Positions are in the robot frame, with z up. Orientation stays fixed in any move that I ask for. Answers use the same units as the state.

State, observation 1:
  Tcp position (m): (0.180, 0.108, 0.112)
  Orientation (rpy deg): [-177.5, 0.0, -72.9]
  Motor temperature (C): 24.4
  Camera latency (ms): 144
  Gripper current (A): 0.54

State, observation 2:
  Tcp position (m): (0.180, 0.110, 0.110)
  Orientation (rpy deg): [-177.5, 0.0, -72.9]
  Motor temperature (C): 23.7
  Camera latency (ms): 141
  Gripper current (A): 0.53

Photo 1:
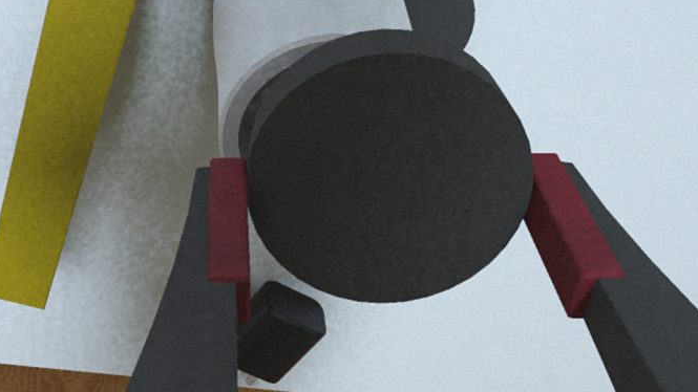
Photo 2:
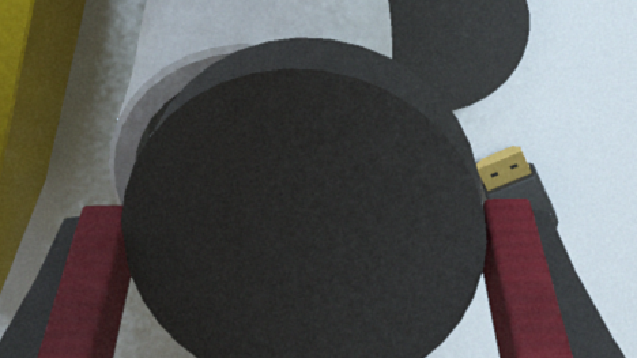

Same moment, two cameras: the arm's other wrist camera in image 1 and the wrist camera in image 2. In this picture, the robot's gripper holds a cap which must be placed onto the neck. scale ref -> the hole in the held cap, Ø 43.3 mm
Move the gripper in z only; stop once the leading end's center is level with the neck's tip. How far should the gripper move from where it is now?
(0.000, 0.000, -0.006)
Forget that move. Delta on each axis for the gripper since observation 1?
(0.000, 0.002, -0.002)
